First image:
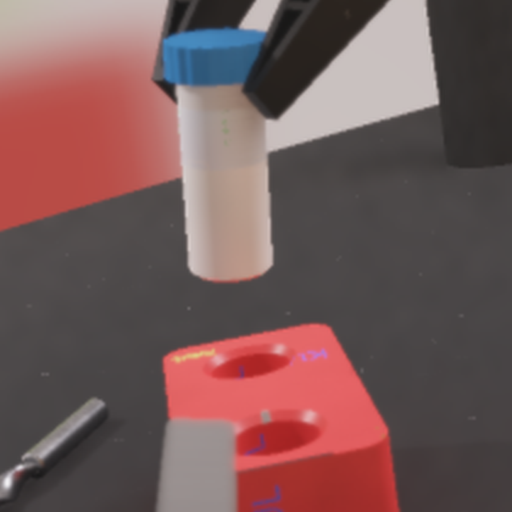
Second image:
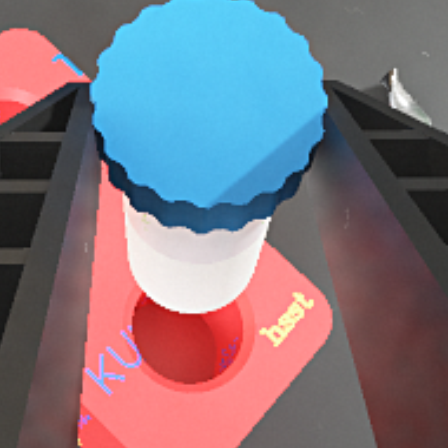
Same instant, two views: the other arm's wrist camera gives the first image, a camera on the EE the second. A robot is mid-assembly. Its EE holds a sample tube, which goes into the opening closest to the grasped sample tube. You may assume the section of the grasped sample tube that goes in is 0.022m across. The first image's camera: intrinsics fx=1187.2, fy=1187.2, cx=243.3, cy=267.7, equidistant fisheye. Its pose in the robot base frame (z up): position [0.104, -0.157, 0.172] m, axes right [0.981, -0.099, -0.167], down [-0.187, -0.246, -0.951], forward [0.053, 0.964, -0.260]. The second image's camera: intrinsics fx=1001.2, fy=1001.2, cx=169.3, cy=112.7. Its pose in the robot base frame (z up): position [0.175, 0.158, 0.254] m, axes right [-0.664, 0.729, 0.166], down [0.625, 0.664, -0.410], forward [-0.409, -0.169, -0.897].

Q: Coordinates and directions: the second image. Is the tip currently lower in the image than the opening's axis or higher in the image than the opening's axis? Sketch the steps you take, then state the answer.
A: Tip at [192, 251], opening at [189, 324]
Gap along the axis ≈ 29.5 mm
Pushed straight in, it lands at [164, 294]
Its miss has a component of 29.0 px up in the image
Scale that way ≈ 5.03 px/mm
Offset = 29.0 / 5.03 = 5.8 mm
Answer: Higher

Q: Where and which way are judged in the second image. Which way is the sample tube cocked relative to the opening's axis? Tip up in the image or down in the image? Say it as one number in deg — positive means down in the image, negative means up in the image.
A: 0

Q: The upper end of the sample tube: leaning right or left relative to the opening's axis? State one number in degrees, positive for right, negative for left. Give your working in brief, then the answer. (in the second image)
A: Tip at [192, 251]
50 mm back along its center line: [204, 135]
If it were straight, that would be at [265, 138]
The difference has a component of 60.0 px left
At about 7.74 px/mm, that's 60.0 / 7.74 = 7.8 mm
Its upper end leans asin(7.8 / 50) = 9° that way, so its tip points right
Answer: -9
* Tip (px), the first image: [230, 267]
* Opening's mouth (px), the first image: [249, 361]
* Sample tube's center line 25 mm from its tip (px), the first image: [225, 177]
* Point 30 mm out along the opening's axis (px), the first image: [231, 258]
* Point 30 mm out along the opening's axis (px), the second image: [222, 284]
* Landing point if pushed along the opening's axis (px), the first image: [249, 370]

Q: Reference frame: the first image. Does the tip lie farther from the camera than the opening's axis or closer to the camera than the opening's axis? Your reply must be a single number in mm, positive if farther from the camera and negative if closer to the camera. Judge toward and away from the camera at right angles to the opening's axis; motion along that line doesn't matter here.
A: -7.7

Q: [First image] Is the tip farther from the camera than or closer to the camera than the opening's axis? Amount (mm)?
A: 7.7 mm closer
